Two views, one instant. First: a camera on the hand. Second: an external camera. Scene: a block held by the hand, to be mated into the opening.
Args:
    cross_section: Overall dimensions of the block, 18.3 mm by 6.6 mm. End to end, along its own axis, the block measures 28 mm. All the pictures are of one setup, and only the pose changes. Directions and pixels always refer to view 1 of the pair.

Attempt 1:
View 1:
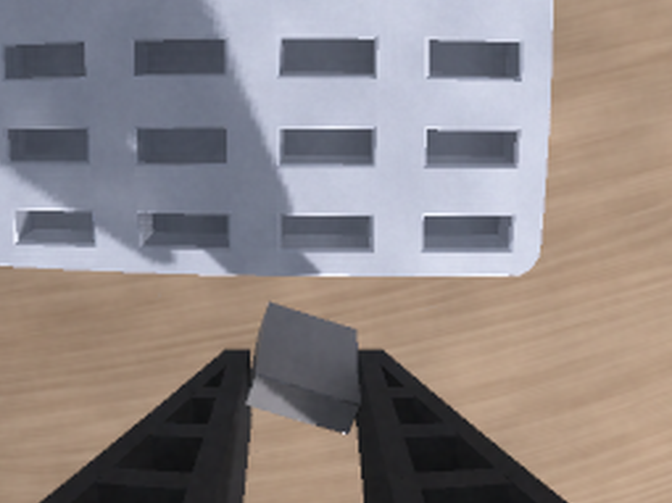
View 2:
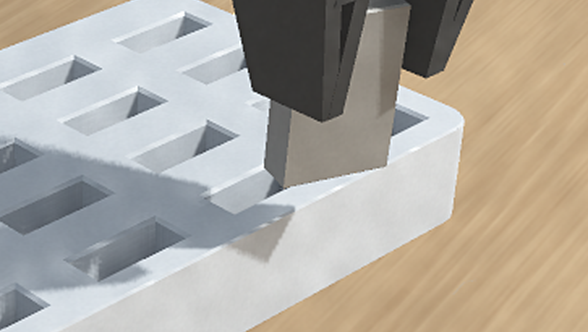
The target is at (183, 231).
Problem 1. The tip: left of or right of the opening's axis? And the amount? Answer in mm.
30.4 mm right
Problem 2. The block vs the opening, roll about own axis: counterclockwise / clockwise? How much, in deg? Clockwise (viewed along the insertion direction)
19 deg clockwise
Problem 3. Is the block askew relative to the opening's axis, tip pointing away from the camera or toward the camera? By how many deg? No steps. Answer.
2 deg toward
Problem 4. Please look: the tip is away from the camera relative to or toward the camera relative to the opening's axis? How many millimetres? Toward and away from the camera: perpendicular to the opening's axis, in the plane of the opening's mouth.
7.3 mm away
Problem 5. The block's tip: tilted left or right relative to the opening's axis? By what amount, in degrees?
1 deg left
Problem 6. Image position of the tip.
(307, 328)

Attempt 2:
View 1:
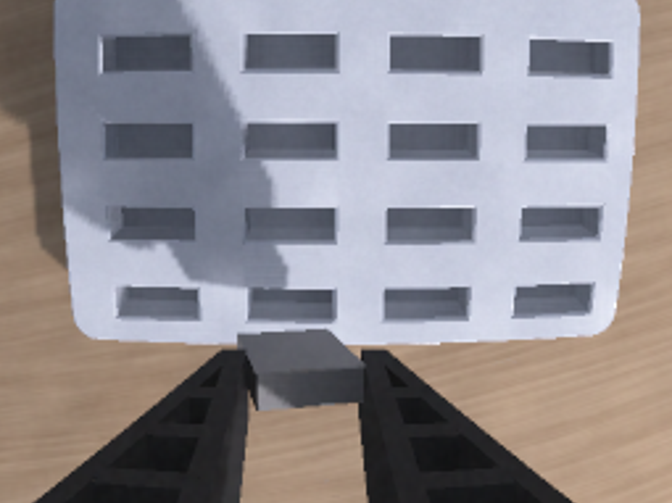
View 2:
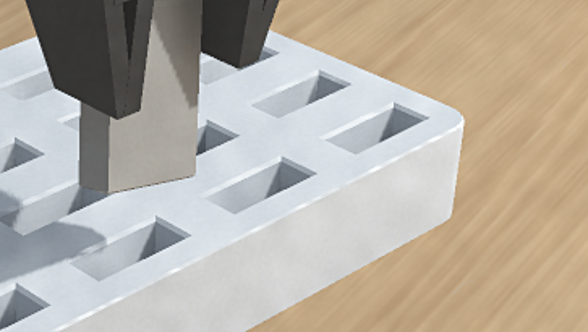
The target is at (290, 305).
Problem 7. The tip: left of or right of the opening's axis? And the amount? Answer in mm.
1.1 mm left
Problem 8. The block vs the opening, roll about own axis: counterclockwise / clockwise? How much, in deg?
0 deg
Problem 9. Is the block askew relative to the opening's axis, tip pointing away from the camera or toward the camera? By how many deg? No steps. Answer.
12 deg away
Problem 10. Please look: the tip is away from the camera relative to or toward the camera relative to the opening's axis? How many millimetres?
3.4 mm away
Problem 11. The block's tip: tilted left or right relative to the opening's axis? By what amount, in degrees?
11 deg left
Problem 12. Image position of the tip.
(282, 346)

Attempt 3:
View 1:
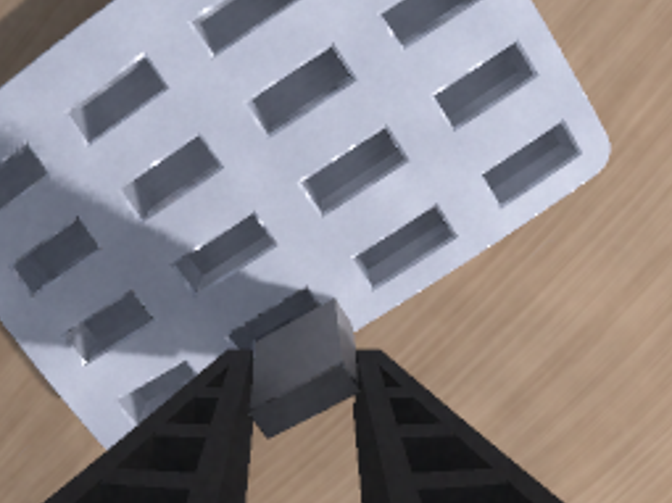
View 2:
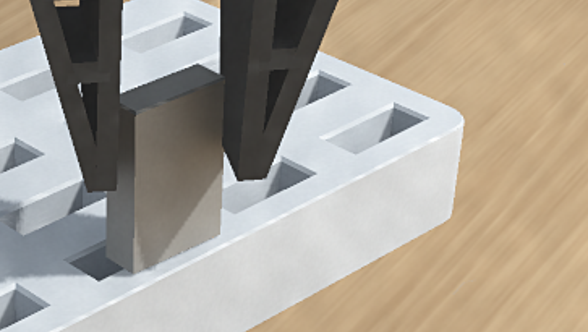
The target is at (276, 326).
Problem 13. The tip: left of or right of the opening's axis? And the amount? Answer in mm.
5.6 mm right
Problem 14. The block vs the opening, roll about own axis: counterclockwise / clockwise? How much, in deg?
2 deg clockwise
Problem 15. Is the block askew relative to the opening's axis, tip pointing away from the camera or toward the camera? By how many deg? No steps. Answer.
0 deg
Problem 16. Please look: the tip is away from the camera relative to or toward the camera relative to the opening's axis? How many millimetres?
0.8 mm away
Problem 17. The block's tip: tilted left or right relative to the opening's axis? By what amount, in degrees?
0 deg
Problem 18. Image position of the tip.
(303, 332)

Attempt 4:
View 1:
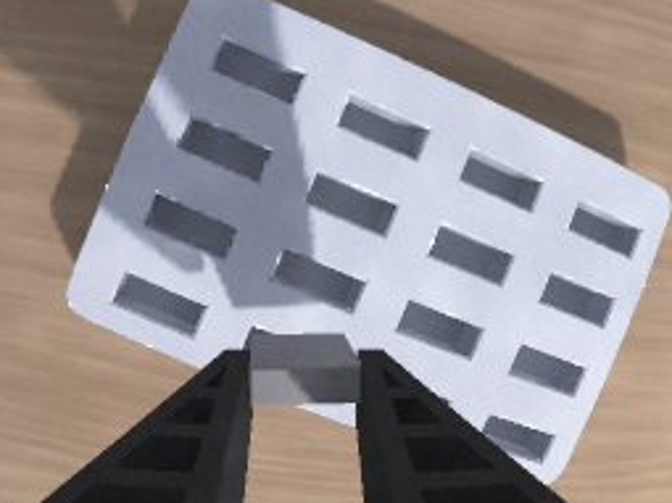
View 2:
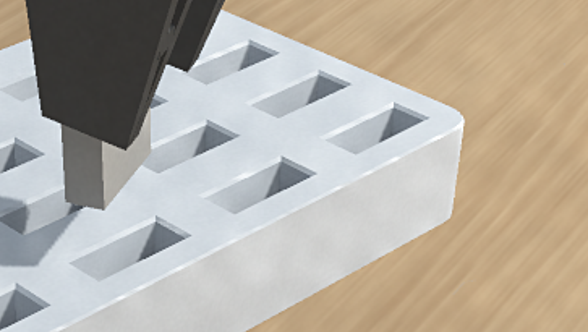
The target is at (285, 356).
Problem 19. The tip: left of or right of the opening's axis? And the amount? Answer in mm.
1.8 mm right
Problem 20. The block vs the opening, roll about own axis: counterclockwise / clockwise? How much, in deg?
24 deg counterclockwise
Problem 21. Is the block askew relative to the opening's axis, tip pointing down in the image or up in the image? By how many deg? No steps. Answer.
1 deg down
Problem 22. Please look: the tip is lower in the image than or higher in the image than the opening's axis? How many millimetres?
4.2 mm higher
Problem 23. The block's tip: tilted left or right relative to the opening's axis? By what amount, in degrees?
2 deg right
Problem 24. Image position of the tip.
(298, 349)

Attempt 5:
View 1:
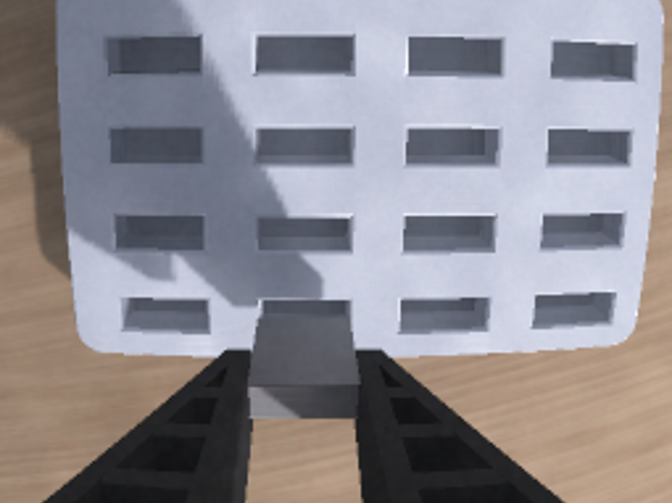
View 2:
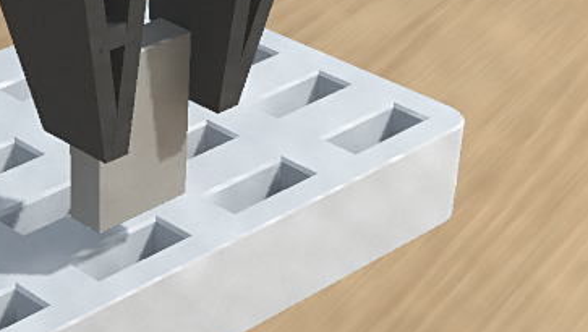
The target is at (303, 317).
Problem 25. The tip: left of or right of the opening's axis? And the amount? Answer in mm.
0.0 mm
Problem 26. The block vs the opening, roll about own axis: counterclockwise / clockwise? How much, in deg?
0 deg
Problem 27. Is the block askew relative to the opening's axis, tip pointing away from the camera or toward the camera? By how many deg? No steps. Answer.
0 deg
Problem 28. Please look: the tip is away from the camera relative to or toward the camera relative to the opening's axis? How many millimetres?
0.0 mm
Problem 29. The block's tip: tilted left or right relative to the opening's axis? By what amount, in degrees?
0 deg
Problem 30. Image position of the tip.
(303, 332)
